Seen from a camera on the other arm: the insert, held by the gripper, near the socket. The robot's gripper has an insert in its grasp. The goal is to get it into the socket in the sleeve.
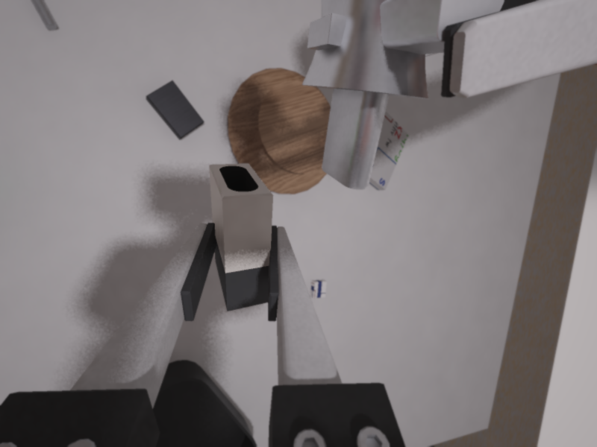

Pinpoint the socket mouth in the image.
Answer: (237, 177)

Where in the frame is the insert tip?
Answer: (342, 177)

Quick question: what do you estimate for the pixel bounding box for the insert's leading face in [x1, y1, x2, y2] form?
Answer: [322, 168, 366, 189]

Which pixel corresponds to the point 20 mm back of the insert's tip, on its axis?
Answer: (358, 90)

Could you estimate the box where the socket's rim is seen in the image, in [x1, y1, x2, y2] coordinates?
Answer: [219, 165, 258, 191]

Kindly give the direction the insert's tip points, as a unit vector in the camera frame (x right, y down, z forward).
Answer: [-0.11, 0.90, 0.43]

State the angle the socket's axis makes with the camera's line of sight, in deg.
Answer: 70.3

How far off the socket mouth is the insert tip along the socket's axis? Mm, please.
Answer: 3 mm

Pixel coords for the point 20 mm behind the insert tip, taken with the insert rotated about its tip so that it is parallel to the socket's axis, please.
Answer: (357, 90)

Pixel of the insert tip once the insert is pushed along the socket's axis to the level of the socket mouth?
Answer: (340, 189)

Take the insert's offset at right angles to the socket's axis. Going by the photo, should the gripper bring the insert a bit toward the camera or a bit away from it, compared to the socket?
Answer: A bit away from the camera, 2 mm.

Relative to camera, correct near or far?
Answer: Far

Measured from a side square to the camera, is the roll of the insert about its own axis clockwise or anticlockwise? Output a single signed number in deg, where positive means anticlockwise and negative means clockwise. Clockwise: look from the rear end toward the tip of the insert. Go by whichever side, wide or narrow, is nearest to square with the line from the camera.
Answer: 30.5

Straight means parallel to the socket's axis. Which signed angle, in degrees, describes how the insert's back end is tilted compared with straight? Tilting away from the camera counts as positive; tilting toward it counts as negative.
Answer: +2.6°

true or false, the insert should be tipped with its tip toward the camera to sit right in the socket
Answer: false

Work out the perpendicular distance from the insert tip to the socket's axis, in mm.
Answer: 27
